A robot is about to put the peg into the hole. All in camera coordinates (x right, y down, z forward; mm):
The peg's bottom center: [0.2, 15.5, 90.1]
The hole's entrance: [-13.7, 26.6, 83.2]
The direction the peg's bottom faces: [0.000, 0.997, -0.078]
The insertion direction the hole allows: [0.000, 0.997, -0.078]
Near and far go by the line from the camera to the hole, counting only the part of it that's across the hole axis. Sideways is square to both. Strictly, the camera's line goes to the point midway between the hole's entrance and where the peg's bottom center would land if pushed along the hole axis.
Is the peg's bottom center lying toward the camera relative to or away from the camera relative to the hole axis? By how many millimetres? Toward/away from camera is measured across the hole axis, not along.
away, 5 mm
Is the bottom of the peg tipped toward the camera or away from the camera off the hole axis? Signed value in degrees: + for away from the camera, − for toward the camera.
0
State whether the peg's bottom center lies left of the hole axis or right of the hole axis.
right
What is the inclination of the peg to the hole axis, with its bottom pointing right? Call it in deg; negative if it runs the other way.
0
